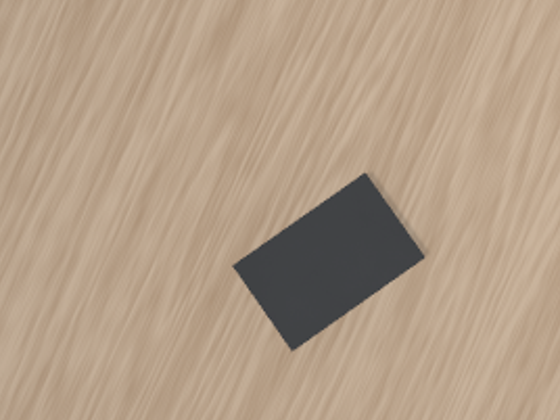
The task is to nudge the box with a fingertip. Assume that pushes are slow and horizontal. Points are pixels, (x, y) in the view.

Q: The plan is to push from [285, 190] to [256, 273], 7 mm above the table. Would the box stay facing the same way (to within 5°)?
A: No.
